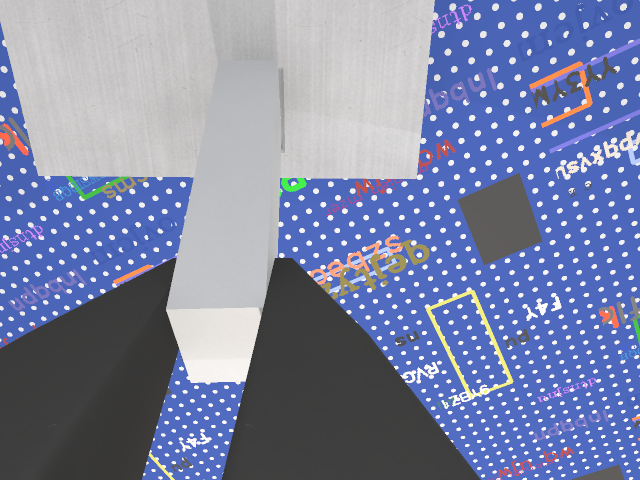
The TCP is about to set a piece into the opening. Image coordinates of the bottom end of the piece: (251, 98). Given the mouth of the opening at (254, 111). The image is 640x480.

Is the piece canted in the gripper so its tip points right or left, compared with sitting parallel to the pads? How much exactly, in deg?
2° left

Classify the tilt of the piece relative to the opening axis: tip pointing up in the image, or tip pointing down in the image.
Up

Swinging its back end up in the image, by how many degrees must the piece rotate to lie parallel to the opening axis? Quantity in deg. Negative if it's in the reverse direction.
19

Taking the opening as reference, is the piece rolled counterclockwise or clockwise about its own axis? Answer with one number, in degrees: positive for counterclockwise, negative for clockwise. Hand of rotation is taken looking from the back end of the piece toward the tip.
1

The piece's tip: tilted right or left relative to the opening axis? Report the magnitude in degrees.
1° left

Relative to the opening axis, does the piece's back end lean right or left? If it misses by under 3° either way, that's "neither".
neither

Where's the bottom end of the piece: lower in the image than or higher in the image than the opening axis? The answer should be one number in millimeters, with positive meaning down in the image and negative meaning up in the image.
-5.9

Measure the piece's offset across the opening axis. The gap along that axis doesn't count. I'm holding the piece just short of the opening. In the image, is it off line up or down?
up

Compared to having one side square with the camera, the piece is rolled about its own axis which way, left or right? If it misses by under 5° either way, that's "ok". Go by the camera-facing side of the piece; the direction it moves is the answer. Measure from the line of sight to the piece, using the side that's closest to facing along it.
Left
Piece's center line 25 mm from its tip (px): (247, 143)
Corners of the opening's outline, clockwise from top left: (224, 70), (280, 70), (282, 150), (230, 149)
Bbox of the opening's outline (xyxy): [224, 70, 282, 150]
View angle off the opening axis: 15°
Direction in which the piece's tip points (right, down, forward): [-0.03, -0.72, 0.69]
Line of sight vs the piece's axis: 31°

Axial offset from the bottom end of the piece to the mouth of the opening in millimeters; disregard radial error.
Can't tell exactly from nearly end-on: probably 0 to 19 mm. A side view would help.
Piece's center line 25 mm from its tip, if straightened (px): (242, 117)
